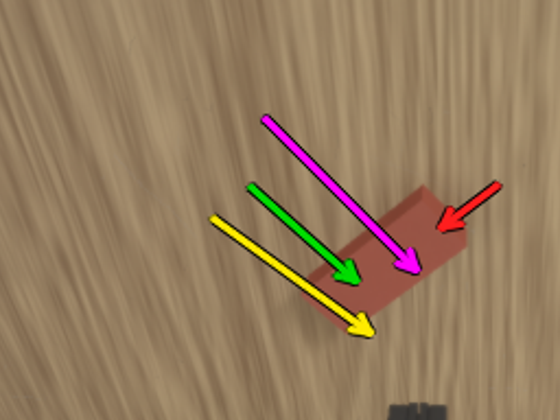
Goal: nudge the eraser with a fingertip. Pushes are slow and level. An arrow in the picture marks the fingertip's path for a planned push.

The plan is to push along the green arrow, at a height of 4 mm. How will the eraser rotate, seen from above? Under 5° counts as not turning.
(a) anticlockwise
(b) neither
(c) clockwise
a
